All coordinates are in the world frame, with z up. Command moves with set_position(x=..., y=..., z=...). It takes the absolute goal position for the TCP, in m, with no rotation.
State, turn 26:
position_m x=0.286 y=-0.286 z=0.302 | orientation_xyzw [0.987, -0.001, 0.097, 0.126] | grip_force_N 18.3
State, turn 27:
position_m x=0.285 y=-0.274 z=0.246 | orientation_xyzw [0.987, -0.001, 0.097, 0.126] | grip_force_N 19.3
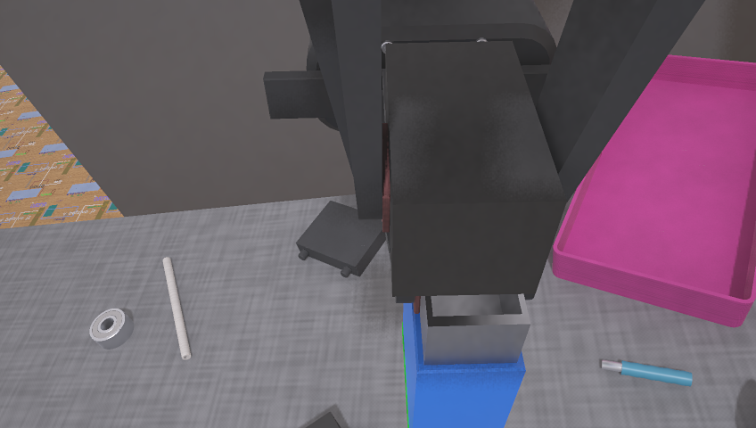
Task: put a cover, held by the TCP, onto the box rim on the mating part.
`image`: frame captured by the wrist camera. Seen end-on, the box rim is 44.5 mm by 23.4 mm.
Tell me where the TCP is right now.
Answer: x=0.285 y=-0.274 z=0.246

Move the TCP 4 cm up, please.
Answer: set_position(x=0.285, y=-0.274, z=0.286)

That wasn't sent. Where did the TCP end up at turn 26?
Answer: x=0.286 y=-0.286 z=0.302
